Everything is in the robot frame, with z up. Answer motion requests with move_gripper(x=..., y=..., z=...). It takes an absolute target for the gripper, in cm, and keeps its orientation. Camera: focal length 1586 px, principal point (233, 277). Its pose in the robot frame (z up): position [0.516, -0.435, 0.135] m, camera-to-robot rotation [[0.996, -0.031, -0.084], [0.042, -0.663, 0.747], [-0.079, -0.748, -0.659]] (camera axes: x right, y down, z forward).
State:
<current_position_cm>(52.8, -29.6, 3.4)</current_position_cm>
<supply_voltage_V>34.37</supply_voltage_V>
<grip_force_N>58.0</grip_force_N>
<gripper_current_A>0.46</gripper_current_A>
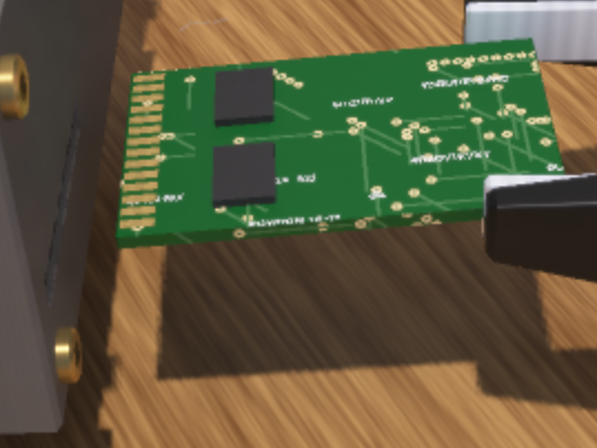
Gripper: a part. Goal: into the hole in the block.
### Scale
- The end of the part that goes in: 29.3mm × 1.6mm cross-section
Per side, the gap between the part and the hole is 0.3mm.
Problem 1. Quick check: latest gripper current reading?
0.46 A
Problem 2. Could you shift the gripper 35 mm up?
move_gripper(x=52.8, y=-29.6, z=6.9)
